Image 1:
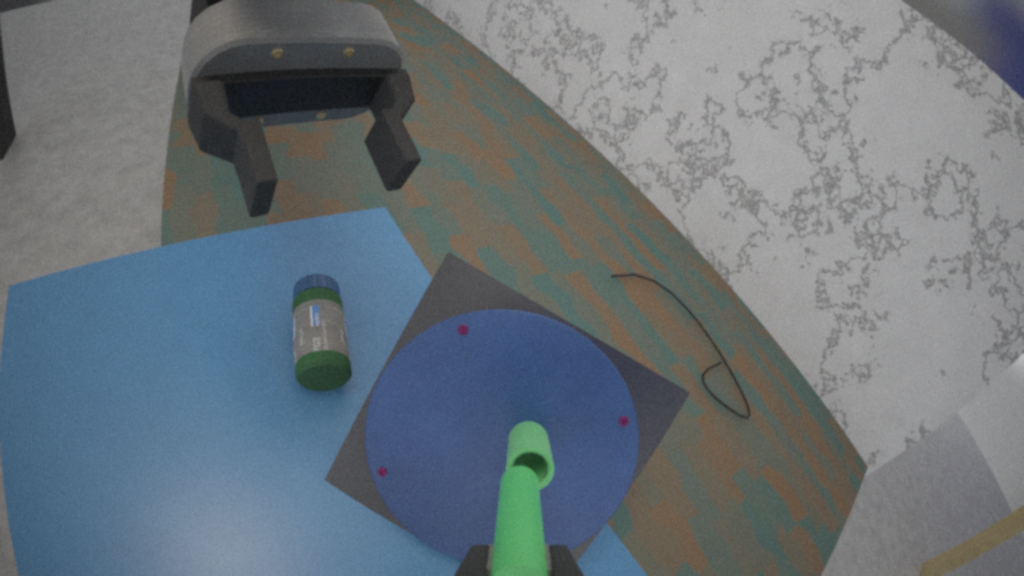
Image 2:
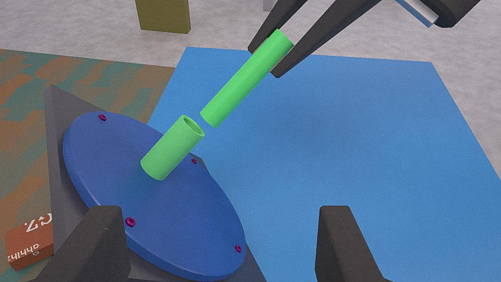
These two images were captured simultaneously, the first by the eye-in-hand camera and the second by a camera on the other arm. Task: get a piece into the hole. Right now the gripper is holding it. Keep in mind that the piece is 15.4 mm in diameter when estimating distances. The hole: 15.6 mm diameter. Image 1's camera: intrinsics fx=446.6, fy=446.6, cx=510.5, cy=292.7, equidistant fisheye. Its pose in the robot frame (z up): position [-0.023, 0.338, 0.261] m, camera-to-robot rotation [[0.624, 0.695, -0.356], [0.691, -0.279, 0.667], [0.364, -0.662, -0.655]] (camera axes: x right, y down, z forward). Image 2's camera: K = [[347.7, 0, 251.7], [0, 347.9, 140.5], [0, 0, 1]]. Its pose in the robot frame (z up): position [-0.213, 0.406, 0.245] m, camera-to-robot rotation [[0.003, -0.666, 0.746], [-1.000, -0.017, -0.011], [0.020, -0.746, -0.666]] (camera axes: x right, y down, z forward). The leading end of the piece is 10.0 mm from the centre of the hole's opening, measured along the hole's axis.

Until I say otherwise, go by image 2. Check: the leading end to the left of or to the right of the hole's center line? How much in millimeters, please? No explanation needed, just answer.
5 mm right

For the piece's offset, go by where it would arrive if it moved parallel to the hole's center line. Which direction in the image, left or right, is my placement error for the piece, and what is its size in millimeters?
Right, 5 mm

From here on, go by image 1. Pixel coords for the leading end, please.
(519, 482)

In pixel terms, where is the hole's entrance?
(530, 470)

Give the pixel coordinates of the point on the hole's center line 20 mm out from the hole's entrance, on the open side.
(531, 488)

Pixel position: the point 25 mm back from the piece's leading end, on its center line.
(519, 509)

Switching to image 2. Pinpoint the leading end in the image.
(208, 120)

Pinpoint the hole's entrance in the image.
(193, 125)

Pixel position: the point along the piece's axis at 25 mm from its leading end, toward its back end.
(233, 93)

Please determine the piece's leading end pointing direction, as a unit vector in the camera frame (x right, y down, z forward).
[-0.69, 0.70, 0.19]

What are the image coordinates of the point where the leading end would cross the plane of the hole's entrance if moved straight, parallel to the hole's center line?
(198, 130)

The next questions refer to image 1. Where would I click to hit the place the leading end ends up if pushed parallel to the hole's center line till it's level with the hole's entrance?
(519, 474)
